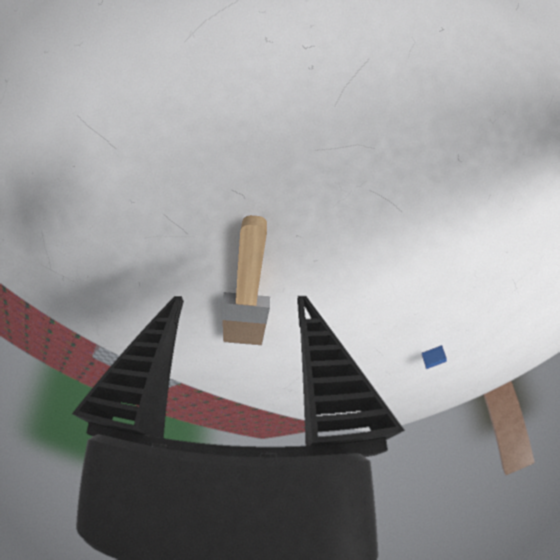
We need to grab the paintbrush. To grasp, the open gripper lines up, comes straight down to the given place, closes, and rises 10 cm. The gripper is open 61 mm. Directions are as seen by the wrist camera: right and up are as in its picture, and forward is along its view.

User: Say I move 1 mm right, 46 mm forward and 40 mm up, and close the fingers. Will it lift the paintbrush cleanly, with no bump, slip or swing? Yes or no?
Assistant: Yes

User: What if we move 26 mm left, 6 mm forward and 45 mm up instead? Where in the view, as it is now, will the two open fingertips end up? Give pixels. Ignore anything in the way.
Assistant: [148, 221] and [248, 215]

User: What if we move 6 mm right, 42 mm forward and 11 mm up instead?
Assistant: [211, 278] and [301, 277]

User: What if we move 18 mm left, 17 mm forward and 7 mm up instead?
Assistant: [165, 285] and [263, 284]

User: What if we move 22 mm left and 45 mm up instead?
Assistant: [149, 218] and [255, 212]

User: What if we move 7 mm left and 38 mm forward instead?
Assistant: [193, 294] and [282, 294]

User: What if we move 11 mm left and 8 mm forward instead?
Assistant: [171, 297] and [276, 297]

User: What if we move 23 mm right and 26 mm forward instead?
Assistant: [233, 296] and [331, 295]

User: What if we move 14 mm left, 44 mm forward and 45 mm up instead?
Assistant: [187, 231] and [272, 228]
